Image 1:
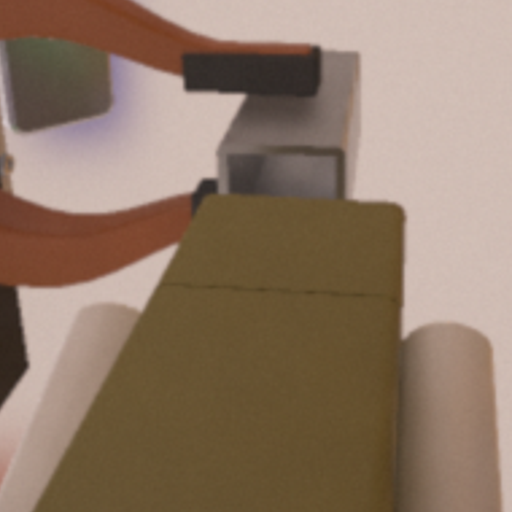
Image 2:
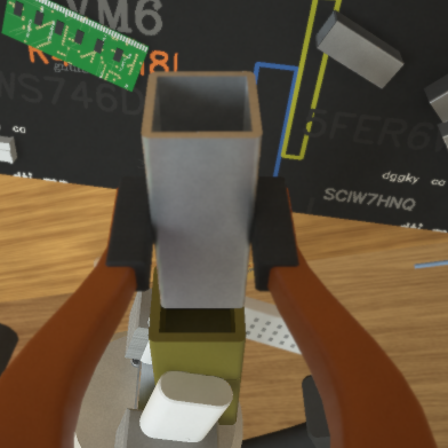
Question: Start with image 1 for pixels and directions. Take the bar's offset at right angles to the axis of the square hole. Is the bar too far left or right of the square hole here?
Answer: left
